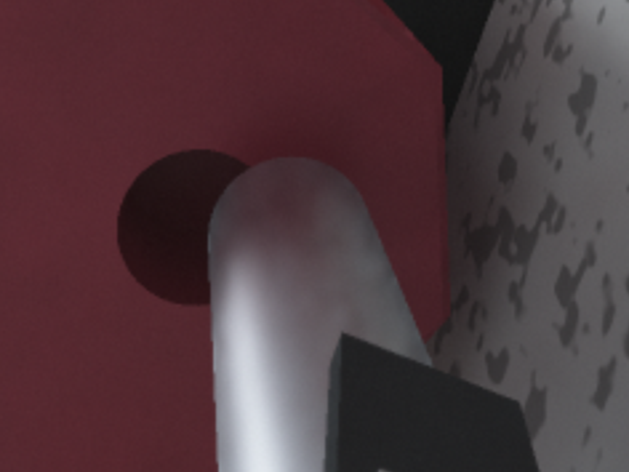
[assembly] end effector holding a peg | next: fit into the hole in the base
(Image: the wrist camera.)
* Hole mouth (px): (197, 228)
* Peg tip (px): (290, 236)
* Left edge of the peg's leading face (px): (208, 248)
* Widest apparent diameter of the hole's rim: 162 px
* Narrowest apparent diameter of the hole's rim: 154 px
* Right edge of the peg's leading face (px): (370, 225)
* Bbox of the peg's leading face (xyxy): [208, 156, 370, 315]
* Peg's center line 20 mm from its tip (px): (304, 299)
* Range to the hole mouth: 18.3 cm
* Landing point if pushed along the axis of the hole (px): (284, 213)

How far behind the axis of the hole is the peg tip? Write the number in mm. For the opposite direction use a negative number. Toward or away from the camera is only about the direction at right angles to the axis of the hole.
-0.3
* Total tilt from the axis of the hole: 0.0 degrees
